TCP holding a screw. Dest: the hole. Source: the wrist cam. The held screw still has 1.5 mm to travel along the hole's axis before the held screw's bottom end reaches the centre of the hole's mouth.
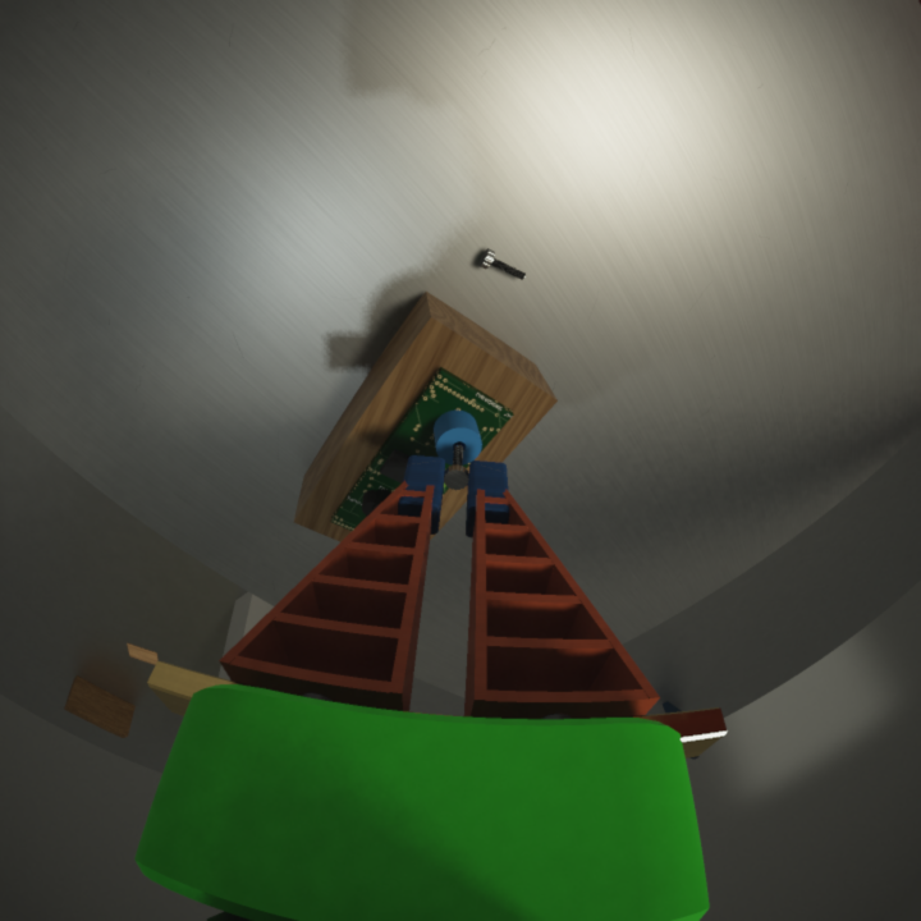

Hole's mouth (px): x=459, y=447
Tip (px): x=458, y=448
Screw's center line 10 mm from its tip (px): x=457, y=467
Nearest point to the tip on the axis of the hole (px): x=459, y=449
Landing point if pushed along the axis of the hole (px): x=458, y=446

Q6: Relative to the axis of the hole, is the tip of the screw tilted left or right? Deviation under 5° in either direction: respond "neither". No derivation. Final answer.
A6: Right

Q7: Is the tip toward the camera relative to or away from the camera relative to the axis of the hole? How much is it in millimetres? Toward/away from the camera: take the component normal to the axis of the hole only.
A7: Toward, 0.4 mm

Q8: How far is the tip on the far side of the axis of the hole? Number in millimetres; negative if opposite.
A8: -0.4
